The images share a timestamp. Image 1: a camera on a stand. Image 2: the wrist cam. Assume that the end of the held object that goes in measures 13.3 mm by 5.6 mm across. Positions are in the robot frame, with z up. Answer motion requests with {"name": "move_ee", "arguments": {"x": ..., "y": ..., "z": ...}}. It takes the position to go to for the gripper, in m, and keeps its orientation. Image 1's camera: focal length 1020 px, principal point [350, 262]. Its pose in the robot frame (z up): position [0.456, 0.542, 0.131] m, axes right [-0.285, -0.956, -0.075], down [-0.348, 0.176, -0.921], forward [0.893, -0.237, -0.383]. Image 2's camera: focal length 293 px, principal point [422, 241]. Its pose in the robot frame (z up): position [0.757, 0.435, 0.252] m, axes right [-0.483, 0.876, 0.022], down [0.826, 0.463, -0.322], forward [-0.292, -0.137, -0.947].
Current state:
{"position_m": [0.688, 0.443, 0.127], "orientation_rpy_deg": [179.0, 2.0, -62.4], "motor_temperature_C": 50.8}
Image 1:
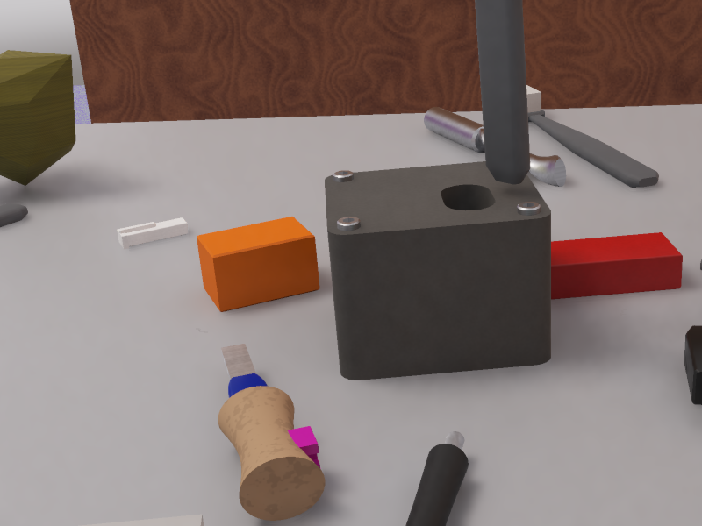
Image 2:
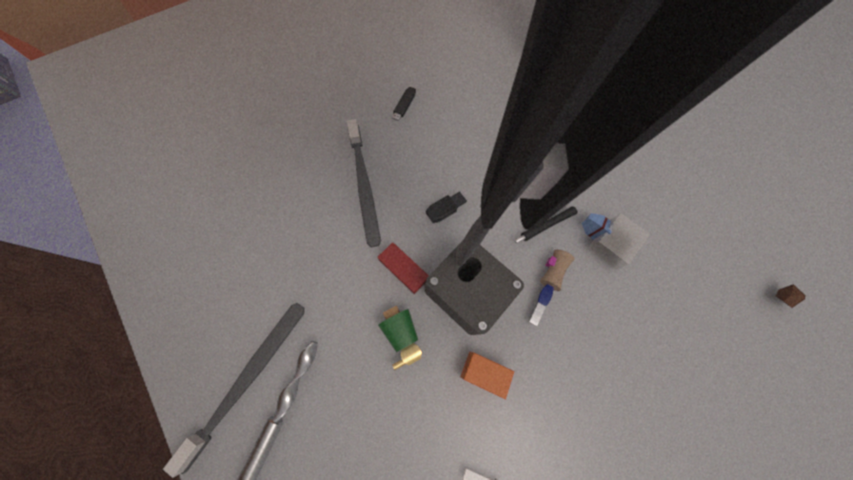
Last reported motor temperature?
50.8 C

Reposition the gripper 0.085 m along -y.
{"name": "move_ee", "arguments": {"x": 0.688, "y": 0.358, "z": 0.127}}
